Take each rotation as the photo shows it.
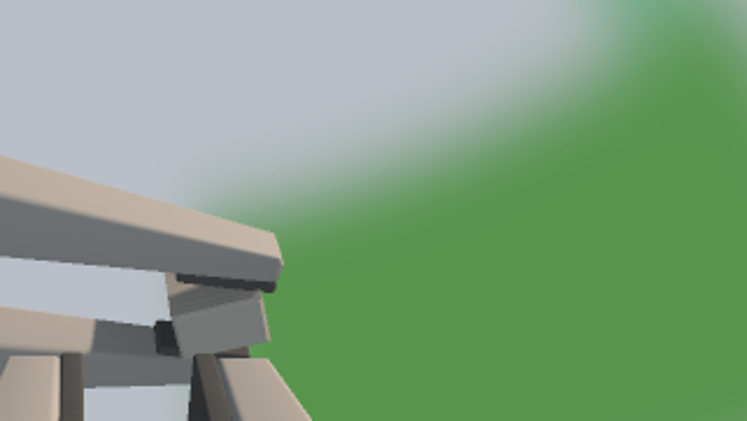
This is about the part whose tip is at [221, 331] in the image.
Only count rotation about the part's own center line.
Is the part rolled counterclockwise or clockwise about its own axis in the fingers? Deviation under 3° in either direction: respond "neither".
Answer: Counterclockwise

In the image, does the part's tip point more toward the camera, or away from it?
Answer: Toward
